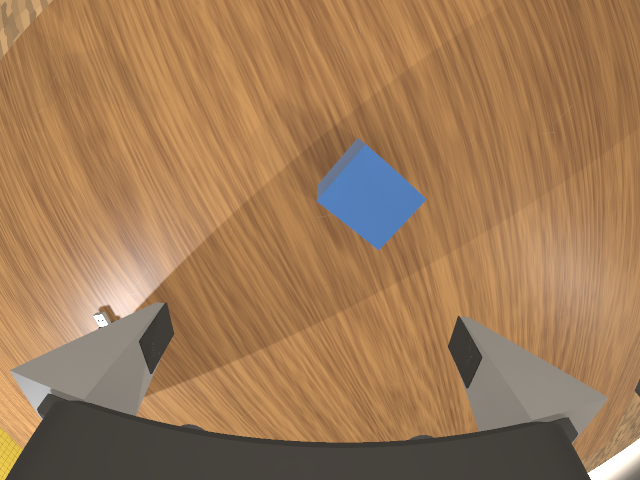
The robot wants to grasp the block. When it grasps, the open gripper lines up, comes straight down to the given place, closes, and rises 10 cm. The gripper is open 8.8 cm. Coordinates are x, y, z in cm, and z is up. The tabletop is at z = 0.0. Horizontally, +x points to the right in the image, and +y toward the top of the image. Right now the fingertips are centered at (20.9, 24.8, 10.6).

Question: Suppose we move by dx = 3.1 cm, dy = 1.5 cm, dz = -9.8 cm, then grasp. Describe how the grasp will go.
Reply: It's held firmly, and lifts cleanly.

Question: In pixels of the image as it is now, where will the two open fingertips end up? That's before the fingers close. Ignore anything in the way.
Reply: (292, 190) and (446, 199)

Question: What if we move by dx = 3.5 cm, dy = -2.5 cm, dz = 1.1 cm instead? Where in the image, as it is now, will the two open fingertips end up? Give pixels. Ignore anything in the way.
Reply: (284, 408) and (529, 394)

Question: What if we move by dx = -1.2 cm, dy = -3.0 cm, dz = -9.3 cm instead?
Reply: (224, 266) and (371, 274)
